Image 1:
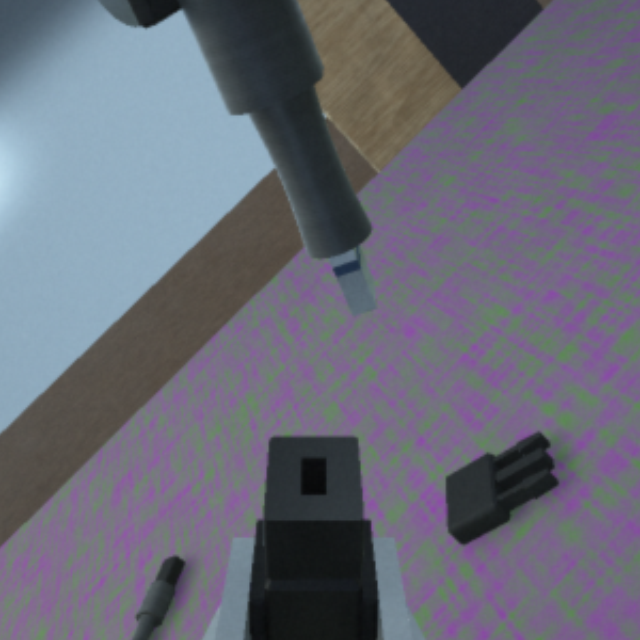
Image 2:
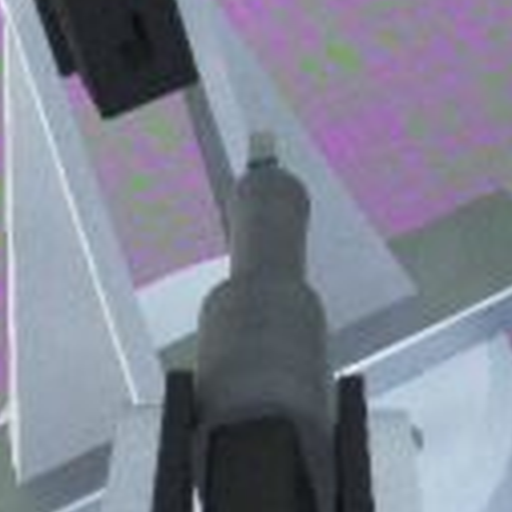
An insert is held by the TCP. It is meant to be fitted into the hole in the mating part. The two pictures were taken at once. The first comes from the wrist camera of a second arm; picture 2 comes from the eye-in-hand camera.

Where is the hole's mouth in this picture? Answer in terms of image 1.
(313, 475)
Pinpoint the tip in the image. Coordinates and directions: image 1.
(364, 298)
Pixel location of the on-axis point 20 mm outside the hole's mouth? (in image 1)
(313, 343)
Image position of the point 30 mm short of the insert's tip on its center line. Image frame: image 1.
(265, 61)
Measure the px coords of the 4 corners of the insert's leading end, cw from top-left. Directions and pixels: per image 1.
(351, 289), (374, 281), (377, 309), (353, 317)
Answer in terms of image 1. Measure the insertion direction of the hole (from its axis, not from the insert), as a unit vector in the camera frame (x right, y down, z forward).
[0.00, 0.94, 0.33]
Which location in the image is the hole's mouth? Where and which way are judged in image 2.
(133, 42)
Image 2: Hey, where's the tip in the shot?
(270, 157)
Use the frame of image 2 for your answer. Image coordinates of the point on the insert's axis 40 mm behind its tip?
(264, 453)
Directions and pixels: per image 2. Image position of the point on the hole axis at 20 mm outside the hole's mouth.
(184, 115)
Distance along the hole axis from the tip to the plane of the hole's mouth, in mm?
28.1 mm
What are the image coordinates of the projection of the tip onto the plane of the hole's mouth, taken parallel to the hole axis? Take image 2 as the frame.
(188, 49)
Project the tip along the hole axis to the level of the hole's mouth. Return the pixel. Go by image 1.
(359, 494)
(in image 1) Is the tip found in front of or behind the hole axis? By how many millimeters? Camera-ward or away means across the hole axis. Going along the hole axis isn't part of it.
In front, 3.4 mm
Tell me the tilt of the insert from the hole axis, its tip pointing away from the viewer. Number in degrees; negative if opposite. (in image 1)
0.8
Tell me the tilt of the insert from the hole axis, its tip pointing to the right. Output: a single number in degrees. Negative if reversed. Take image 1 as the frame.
21.5
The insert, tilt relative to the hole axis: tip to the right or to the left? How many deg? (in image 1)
Right, 21.5°
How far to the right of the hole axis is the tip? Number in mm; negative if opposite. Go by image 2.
6.6
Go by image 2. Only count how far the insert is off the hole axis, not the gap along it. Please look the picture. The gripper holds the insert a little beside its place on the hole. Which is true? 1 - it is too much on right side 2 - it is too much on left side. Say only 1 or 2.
1
